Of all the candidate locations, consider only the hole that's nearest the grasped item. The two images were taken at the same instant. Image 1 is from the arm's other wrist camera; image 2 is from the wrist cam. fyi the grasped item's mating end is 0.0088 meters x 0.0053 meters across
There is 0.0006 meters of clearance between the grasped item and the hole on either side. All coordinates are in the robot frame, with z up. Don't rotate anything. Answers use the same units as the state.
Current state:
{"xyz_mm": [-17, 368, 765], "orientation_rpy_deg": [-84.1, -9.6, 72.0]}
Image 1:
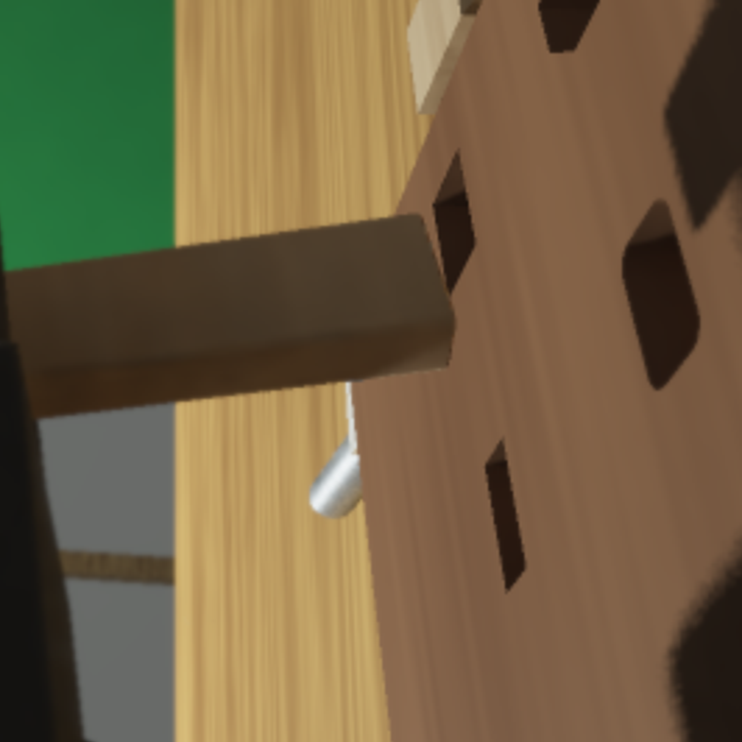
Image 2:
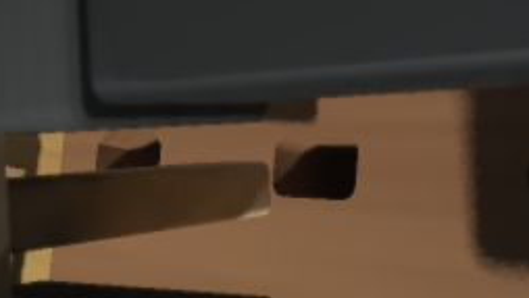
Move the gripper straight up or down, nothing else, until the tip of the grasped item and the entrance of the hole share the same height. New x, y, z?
[-17, 368, 754]
